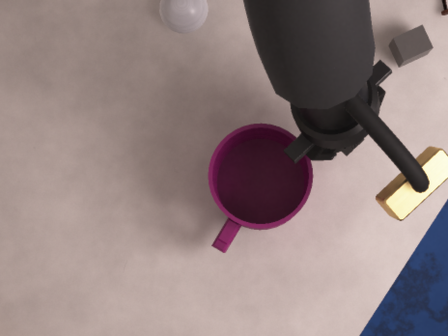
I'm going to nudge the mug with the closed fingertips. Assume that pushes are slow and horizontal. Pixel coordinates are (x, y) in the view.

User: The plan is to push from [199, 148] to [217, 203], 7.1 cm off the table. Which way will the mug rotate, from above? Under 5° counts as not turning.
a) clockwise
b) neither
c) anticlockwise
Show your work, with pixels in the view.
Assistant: In the view, it goes mostly down.
The center of mass is at [257, 185].
The push's line passes left of the center of mass.
Pushing down, left of the center of mass, turns it counterclockwise.
Answer: c
